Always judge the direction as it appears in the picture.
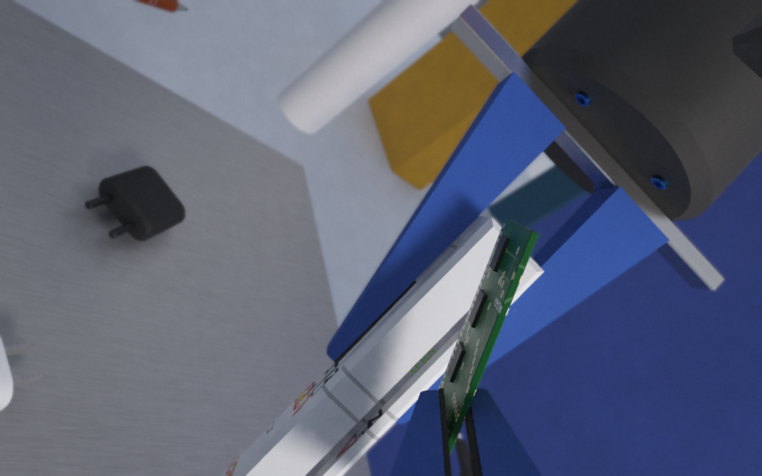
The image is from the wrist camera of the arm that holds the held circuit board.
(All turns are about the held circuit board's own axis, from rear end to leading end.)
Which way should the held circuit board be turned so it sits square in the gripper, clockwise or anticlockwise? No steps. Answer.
anticlockwise
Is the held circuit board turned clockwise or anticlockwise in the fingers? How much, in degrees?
clockwise, 24 deg
